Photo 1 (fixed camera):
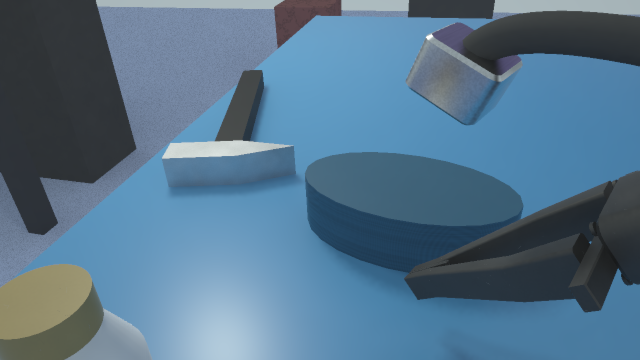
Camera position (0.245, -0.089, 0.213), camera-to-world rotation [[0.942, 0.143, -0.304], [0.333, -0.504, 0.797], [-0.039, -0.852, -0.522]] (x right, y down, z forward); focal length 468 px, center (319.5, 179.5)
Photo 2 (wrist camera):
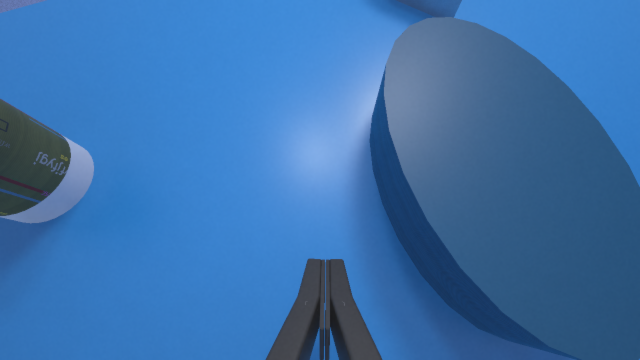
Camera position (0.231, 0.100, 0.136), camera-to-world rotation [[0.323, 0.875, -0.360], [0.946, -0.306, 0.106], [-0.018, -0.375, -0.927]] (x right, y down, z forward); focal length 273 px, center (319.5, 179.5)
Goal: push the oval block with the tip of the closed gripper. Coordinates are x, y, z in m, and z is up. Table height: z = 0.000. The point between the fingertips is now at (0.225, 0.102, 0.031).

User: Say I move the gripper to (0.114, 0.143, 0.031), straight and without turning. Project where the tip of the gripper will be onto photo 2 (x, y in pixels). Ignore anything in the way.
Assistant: (328, 37)

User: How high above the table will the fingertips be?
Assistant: 0.031 m

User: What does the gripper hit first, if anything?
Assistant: Nothing

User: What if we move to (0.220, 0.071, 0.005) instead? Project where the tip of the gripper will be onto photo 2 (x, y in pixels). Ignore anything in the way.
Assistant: (255, 288)
